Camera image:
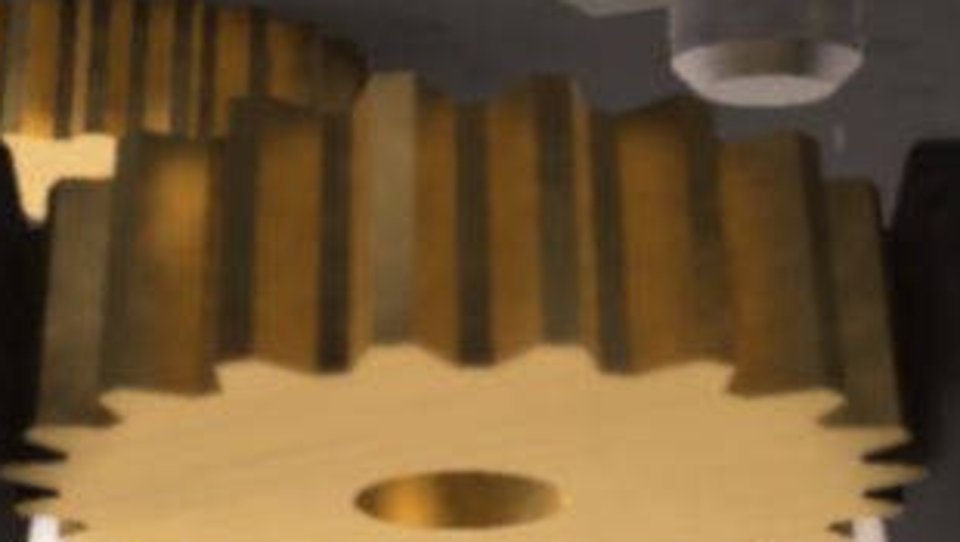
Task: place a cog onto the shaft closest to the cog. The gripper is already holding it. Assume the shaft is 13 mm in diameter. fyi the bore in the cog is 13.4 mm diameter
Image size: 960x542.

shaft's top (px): (766, 91)
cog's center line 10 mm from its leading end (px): (459, 420)
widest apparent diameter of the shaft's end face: 132 px
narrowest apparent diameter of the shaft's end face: 30 px
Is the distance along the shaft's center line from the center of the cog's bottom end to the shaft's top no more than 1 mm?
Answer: no
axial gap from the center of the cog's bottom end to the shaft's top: 13.4 mm
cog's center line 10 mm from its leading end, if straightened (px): (455, 427)
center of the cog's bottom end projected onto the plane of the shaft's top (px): (460, 76)
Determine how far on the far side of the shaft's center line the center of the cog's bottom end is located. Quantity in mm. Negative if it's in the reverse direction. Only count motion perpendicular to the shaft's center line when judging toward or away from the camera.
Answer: -5.0
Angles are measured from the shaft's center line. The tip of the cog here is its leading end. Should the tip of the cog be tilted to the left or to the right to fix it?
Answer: The tip should be tilted to the right.
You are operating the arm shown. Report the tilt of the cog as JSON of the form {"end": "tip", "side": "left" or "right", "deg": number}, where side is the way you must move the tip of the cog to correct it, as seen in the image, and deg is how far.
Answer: {"end": "tip", "side": "right", "deg": 2.6}
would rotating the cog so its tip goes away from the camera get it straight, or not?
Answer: no
